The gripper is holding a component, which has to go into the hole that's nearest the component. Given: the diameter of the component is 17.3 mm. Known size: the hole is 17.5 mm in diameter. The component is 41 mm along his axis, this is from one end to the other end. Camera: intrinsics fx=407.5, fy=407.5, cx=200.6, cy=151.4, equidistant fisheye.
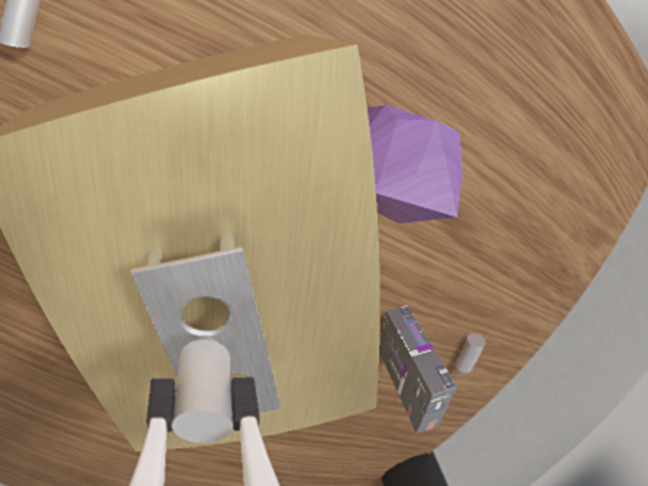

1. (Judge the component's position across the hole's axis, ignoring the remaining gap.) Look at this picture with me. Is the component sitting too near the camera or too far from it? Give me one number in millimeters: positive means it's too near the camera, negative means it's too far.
-9.1 mm
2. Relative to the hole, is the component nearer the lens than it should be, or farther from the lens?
Farther
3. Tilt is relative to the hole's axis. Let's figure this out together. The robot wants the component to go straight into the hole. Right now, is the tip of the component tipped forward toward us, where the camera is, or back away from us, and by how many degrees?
Back away from us, 3.7 degrees.
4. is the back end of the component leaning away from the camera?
no
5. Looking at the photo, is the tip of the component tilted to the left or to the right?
To the right.
